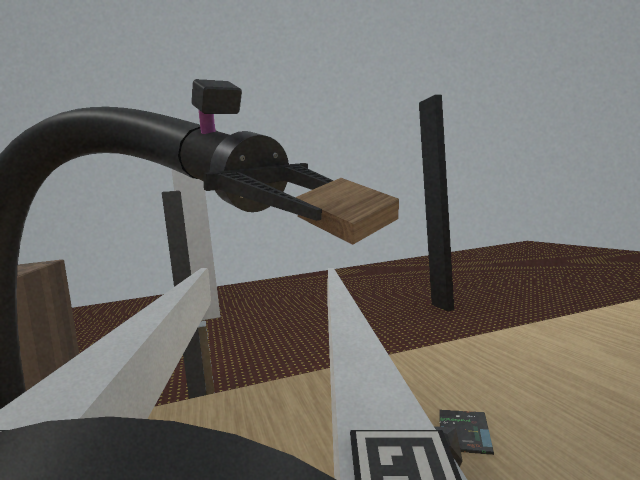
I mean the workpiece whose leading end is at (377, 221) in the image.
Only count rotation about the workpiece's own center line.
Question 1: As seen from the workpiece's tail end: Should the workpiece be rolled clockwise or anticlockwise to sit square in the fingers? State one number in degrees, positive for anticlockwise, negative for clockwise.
13
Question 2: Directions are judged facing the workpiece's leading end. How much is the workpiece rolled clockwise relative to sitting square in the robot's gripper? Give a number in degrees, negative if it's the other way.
-13
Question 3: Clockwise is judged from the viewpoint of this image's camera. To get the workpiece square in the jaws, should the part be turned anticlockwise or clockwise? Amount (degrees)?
clockwise, 13 deg
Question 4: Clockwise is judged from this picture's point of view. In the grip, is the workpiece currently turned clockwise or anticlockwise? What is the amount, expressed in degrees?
anticlockwise, 13 deg
